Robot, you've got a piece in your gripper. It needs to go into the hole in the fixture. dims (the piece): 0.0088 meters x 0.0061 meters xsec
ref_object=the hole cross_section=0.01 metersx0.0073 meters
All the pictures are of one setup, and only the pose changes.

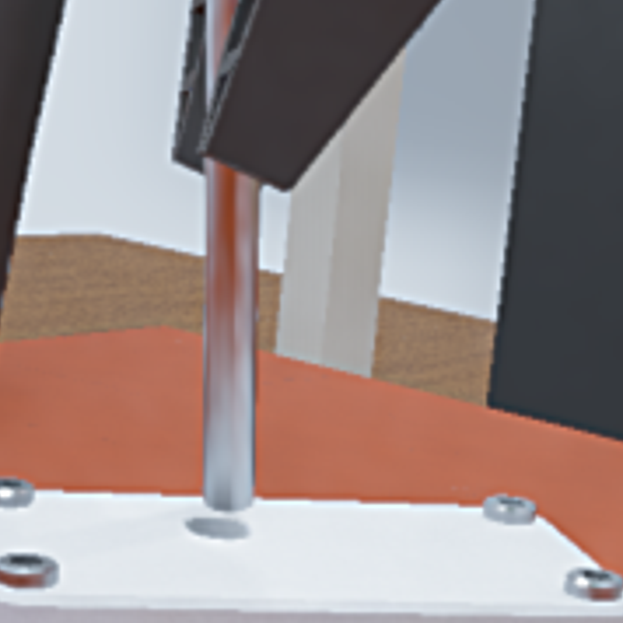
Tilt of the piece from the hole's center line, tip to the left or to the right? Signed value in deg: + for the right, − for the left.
4

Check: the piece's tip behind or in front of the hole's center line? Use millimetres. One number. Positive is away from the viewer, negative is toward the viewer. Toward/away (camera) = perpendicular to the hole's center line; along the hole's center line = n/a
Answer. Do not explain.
7

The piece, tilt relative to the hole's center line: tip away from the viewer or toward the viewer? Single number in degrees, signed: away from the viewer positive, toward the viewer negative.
10

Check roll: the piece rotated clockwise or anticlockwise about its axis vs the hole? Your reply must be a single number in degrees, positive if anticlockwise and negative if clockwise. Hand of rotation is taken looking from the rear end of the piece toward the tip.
-5

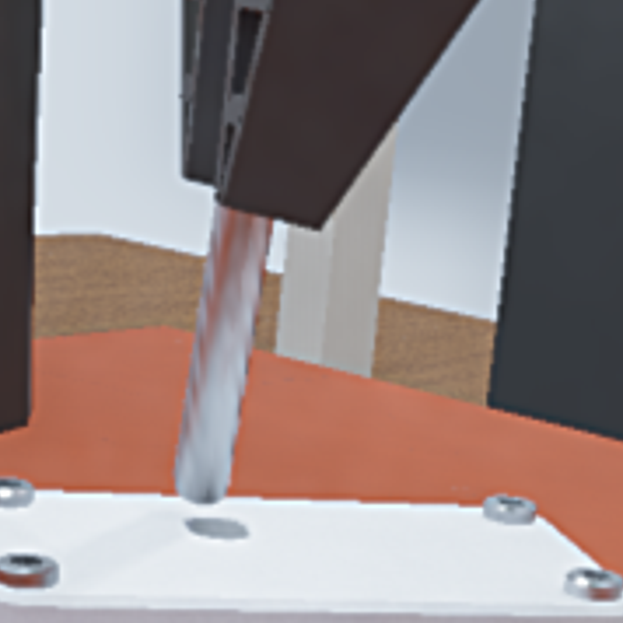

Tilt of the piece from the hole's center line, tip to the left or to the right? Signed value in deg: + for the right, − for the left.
-3

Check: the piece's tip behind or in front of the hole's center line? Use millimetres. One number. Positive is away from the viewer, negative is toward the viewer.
4

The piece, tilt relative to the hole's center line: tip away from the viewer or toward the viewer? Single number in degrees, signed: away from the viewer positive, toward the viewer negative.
25

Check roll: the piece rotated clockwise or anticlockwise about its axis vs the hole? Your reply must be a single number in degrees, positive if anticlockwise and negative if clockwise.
0

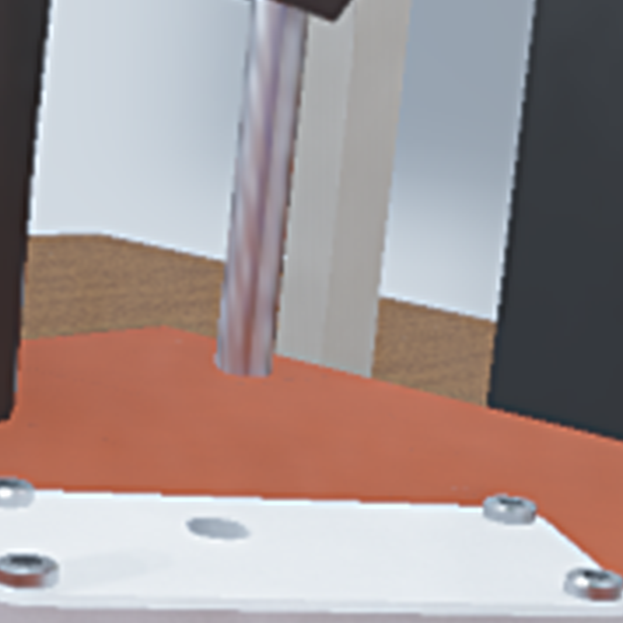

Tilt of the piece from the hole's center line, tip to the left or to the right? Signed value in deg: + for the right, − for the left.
0

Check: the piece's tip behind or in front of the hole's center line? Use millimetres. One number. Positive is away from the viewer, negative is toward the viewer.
-7

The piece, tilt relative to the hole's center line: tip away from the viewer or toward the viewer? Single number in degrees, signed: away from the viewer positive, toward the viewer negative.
2

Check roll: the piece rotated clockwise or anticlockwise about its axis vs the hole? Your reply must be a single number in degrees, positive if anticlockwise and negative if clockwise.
-3

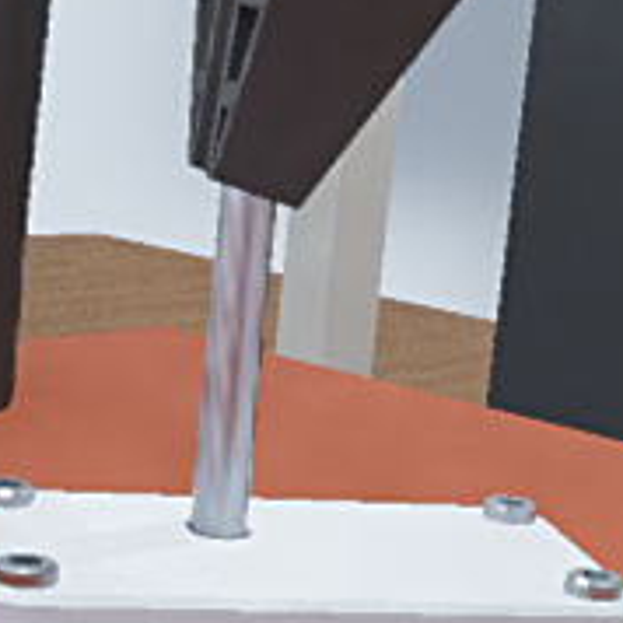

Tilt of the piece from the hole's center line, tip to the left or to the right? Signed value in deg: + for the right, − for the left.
0

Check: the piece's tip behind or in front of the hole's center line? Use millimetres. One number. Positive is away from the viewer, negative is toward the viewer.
0

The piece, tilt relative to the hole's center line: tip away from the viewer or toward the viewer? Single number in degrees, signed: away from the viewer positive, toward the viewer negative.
0

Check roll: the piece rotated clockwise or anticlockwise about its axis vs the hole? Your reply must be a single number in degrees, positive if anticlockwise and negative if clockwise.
0

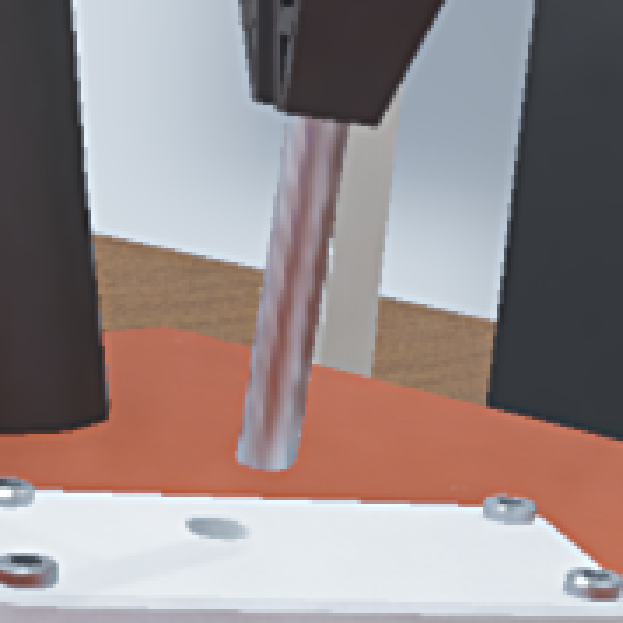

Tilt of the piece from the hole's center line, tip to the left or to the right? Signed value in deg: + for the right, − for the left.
-3

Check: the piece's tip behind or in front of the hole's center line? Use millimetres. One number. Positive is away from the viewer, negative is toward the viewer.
-4

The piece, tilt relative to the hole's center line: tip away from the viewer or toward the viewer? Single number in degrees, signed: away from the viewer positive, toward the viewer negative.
4

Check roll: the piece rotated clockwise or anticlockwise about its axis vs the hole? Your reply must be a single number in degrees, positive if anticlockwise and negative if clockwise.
-31

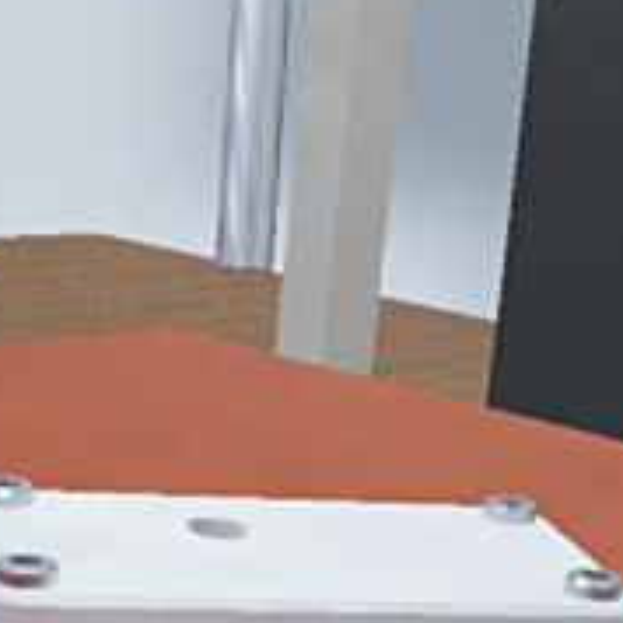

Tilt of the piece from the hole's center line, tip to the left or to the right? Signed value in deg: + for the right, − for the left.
2

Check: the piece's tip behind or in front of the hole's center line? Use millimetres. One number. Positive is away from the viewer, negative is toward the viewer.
0

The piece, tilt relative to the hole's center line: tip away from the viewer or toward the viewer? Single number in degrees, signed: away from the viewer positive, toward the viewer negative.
-12

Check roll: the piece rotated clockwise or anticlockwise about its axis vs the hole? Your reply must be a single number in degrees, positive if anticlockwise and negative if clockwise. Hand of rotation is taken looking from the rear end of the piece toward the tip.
3

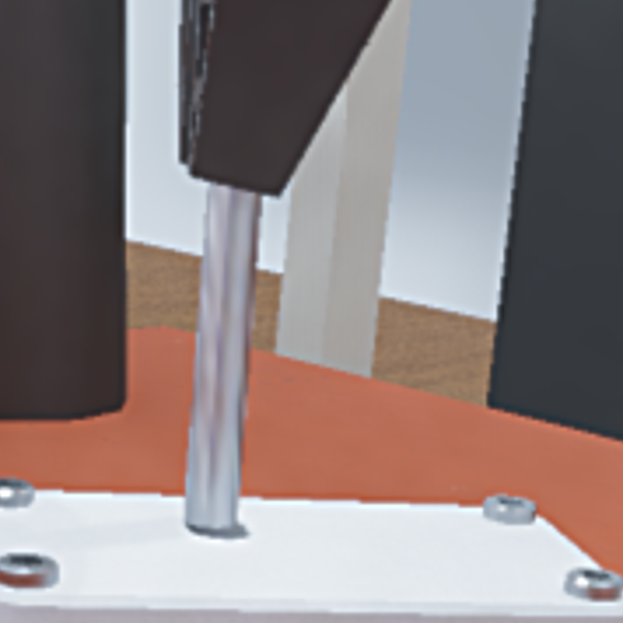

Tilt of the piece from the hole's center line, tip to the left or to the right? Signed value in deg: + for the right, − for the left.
1

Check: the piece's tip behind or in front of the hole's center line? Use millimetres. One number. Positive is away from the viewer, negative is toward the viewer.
1

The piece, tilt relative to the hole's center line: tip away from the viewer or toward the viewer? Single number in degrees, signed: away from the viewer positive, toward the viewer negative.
-4

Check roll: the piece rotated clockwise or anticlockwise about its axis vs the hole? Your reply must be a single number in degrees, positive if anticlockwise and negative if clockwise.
-20

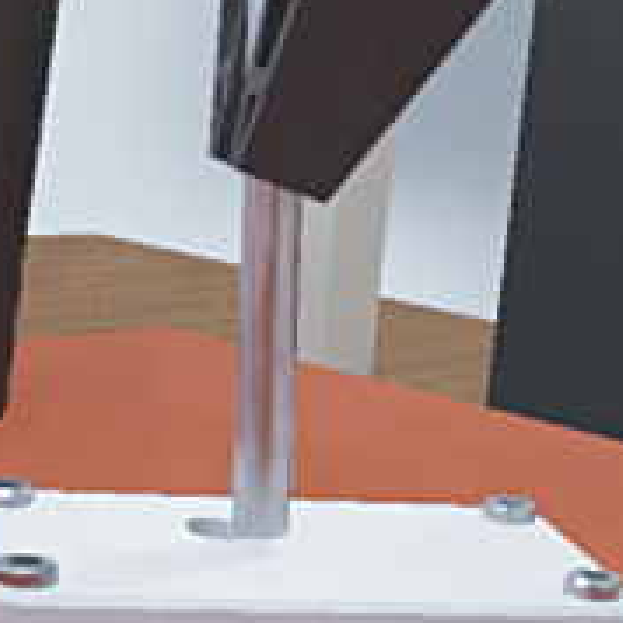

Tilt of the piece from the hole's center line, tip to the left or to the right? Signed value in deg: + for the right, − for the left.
3

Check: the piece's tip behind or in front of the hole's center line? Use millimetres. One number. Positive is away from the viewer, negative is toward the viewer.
-6

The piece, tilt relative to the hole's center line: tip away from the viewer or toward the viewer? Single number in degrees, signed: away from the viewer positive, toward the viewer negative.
3

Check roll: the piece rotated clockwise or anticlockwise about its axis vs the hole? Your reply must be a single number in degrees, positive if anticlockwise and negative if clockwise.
0
